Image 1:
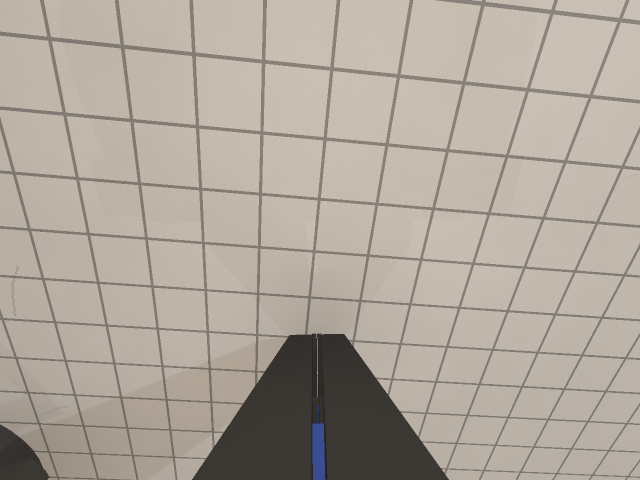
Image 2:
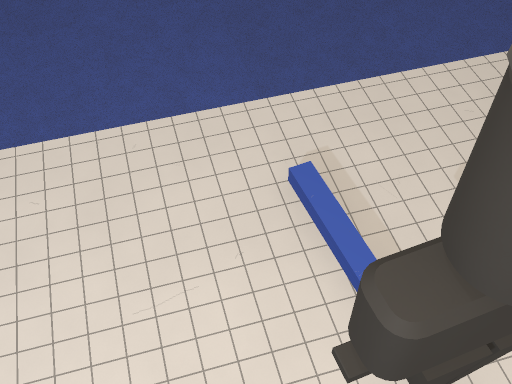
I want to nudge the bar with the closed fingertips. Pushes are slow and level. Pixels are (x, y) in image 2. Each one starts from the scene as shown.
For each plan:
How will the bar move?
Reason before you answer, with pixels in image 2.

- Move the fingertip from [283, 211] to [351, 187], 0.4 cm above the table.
Center of mass: [343, 239]
Looking along the push, its line passes 3.7 cm left of the center of mass.
Pushing on the left turns it clockwise.
Answer: It slides, and turns clockwise by about 35° (seen from above).

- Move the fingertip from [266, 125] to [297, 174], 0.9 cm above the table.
Center of mass: [343, 239]
Looking along the push, its line passes 0.3 cm right of the center of mass.
That leaves almost no lever to turn it.
Answer: It slides along with almost no turn.

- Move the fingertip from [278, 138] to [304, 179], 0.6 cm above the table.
Center of mass: [343, 239]
The line of the push goes through the center of mass.
That leaves almost no lever to turn it.
Answer: It slides along with almost no turn.

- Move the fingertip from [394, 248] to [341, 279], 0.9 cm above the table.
Center of mass: [343, 239]
Looking along the push, its line passes 2.4 cm left of the center of mass.
Pushing on the left turns it clockwise.
Answer: It slides, and turns clockwise by about 30° (seen from above).

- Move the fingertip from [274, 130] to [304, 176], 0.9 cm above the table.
Center of mass: [343, 239]
The line of the push goes through the center of mass.
That leaves almost no lever to turn it.
Answer: It slides along with almost no turn.
